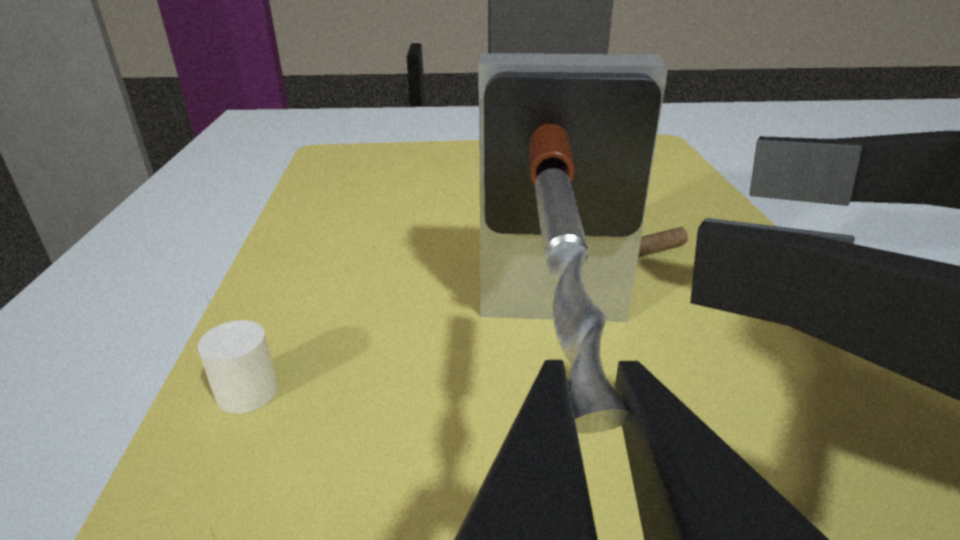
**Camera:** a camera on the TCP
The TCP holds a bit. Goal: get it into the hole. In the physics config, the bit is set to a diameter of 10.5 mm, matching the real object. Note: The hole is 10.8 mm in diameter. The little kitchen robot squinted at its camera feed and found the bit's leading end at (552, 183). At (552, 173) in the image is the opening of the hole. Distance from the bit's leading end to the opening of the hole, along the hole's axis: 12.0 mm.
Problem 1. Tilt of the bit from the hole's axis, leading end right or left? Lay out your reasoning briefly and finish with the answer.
Leading end at (552, 183)
50 mm back along its center line: (570, 273)
If it were straight, that would be at (560, 273)
The difference has a component of 10.1 px right
At about 4.49 px/mm, that's 10.1 / 4.49 = 2.2 mm
Its tail end leans asin(2.2 / 50) = 3° that way, so its leading end points left
Final answer: Left
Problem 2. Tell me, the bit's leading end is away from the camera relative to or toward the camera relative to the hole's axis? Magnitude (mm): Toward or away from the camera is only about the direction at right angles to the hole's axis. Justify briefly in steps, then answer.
Leading end at (552, 183), hole at (552, 173)
Gap along the axis ≈ 12.0 mm
Pushed straight in, it lands at (550, 168)
Its miss has a component of 5.0 px toward the camera
Scale that way ≈ 2.96 px/mm
Offset = 5.0 / 2.96 = 1.7 mm
Final answer: Toward, 1.7 mm
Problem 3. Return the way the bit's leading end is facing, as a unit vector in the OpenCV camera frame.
[0.02, -0.53, 0.85]
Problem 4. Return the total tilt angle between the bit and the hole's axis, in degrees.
3°
